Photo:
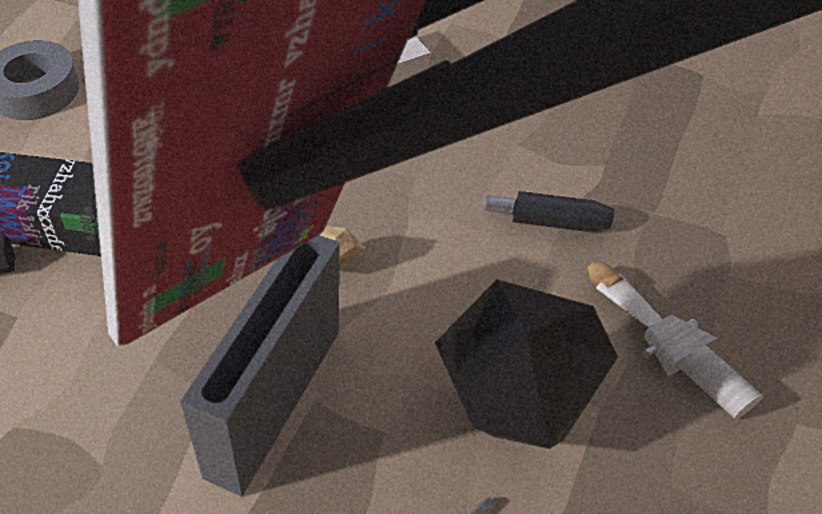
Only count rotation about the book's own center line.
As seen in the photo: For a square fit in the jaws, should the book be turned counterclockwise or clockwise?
clockwise
